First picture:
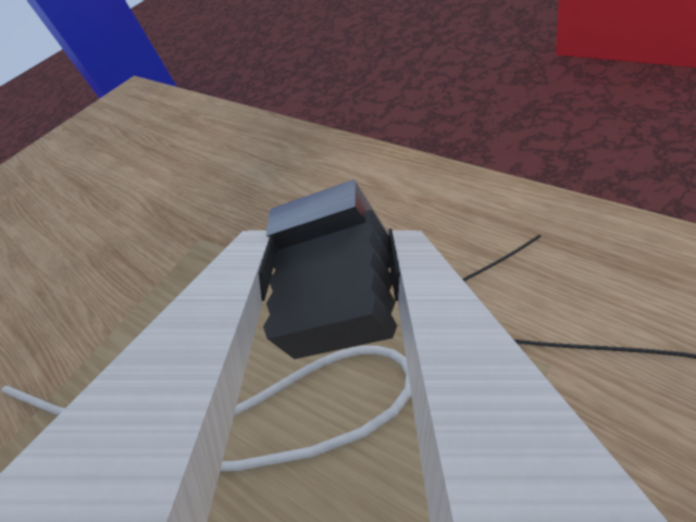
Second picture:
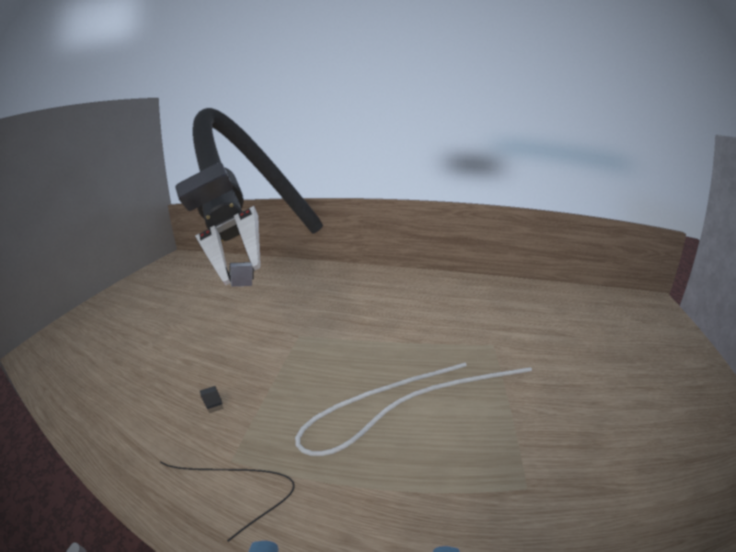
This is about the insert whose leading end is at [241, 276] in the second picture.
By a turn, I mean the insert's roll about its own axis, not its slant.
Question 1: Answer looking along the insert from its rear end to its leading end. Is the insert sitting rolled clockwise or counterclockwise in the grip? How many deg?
26° counterclockwise
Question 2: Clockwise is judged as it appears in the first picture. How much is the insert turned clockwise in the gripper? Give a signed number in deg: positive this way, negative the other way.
-26
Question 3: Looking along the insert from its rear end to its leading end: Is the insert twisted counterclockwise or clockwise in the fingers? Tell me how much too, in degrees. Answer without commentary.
26° counterclockwise
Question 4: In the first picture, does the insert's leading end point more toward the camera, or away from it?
Away
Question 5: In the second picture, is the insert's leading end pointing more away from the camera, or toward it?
Toward
